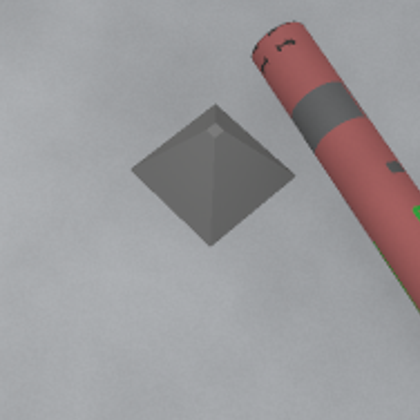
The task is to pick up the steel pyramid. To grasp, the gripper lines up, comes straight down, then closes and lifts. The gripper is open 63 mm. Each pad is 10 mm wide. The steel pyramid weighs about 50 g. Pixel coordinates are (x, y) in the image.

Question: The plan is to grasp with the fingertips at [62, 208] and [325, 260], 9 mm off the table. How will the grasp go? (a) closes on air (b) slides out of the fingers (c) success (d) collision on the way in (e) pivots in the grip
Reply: a
